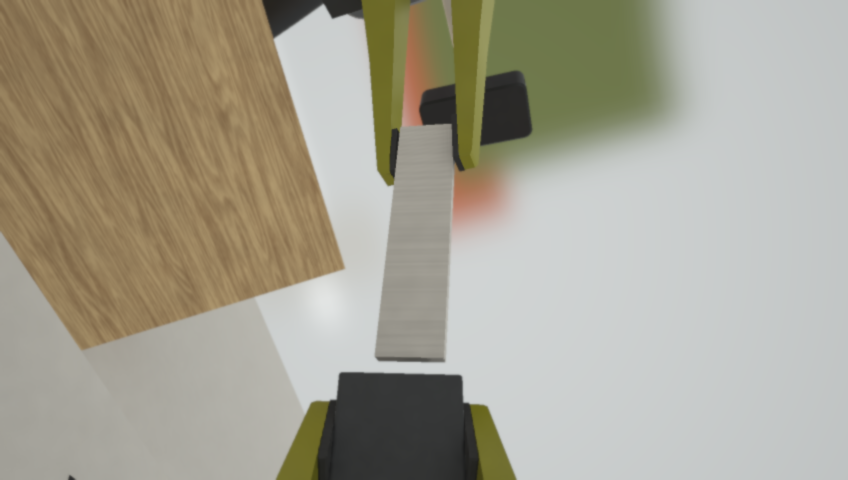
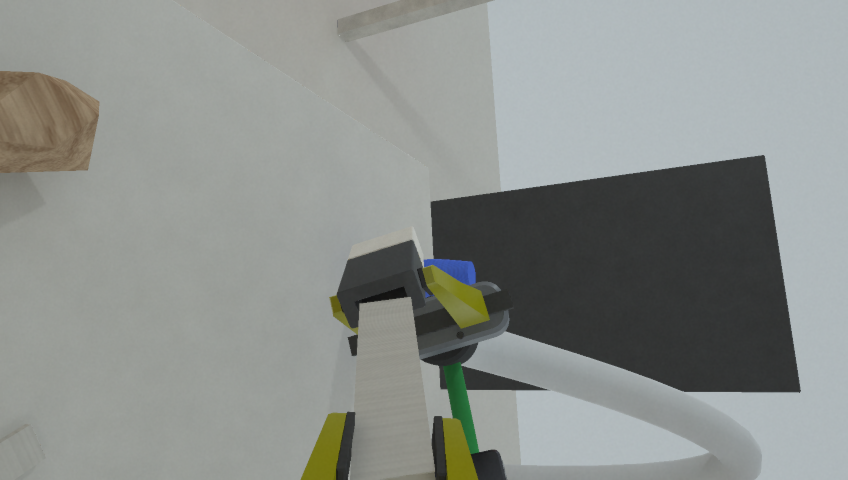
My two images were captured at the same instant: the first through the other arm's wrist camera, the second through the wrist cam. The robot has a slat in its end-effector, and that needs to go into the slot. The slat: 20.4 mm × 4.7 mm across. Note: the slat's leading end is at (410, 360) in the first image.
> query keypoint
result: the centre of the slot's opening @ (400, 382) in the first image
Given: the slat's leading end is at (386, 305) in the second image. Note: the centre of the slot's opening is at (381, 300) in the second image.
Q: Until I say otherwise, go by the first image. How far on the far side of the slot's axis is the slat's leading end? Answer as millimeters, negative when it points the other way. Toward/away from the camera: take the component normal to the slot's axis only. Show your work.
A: The first image: tip at (410, 360), slot at (400, 382)
The second image: tip at (386, 305), slot at (381, 300)
Let g be the gap along the axis, d the offset away from the first image's camera, and s the offset to the right in the first image
s ≈ 2.5 mm
In the first image it looks 6.3 mm out along the axis: 0.96 g - 0.28 d = 6.3
In the second image it looks 1.7 mm out along the axis: 0.45 g - 0.81 d - 0.39 s = 1.7
Solving: g = 6.7 mm, d = 0.4 mm
=> 0.4

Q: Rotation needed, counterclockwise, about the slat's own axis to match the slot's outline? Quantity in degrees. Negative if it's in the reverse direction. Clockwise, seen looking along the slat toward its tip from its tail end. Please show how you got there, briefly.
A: Across its tip, its midline runs from (376, 359) to (444, 360)
Matched to the slot, that would run from (375, 357) to (445, 362)
So it's rolled about 12° clockwise
=> 12

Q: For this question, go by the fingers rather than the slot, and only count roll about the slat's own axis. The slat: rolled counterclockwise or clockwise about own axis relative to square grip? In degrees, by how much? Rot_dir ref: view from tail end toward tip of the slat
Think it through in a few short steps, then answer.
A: Across its tip, its midline runs from (376, 359) to (444, 360)
Square in the fingers, that would run from (378, 361) to (443, 358)
So it's rolled about 10° counterclockwise
=> counterclockwise, 10 degrees

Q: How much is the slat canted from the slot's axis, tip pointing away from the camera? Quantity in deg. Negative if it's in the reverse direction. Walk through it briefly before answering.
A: Tip at (410, 360)
50 mm back along its center line: (421, 214)
If it were straight, that would be at (413, 218)
The difference has a component of 5.0 px toward the camera
At about 1.68 px/mm, that's 5.0 / 1.68 = 3.0 mm
Its tail end leans asin(3.0 / 50) = 3° that way, so its tip points away from the camera
=> 3

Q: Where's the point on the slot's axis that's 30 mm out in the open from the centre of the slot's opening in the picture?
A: (403, 287)

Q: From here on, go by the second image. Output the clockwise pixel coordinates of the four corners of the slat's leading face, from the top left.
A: (359, 303), (410, 296), (412, 306), (361, 313)

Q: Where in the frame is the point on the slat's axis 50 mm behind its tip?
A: (389, 385)

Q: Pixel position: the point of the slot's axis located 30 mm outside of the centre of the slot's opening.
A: (376, 337)

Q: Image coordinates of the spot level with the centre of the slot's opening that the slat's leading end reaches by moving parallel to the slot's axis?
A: (386, 297)

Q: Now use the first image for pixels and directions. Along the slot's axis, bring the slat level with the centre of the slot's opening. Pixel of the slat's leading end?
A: (409, 382)

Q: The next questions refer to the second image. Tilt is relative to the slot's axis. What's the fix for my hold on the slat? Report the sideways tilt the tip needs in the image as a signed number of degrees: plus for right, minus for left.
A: 4°

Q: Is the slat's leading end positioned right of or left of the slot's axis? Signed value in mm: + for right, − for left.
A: 2.2

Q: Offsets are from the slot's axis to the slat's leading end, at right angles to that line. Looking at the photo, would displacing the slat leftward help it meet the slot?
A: Yes
